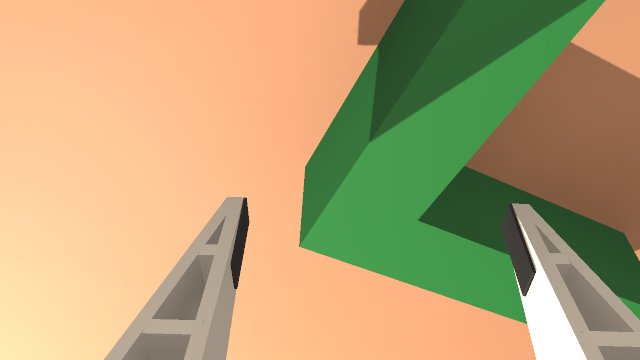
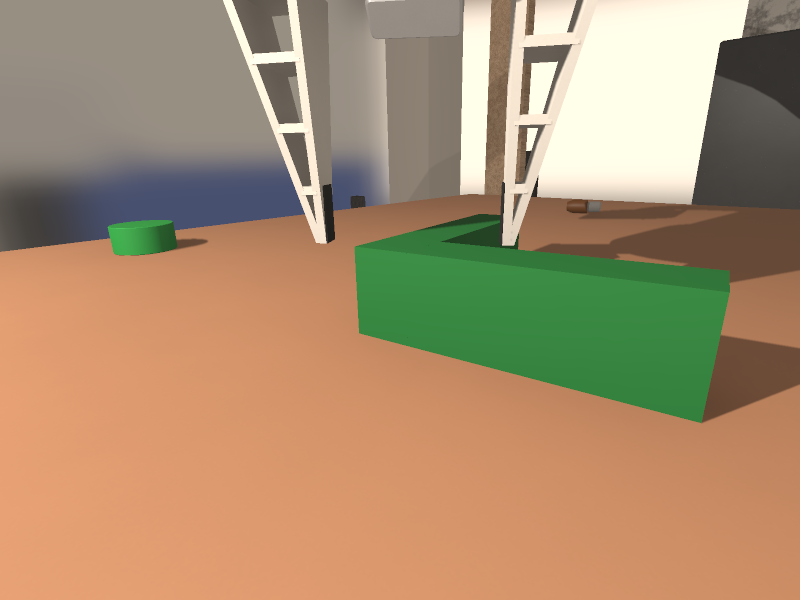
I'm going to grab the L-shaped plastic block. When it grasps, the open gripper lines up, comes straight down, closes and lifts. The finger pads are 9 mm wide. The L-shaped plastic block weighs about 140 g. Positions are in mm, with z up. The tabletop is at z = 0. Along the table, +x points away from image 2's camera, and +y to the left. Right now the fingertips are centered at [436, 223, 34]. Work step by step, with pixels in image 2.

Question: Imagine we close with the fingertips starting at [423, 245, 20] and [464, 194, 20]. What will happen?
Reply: Open fingertips: [355, 286] and [474, 259]
Their height above the table: 20 mm
Way in: a finger hits the L-shaped plastic block at [482, 229].
Answer: A finger hits the L-shaped plastic block on the way in.
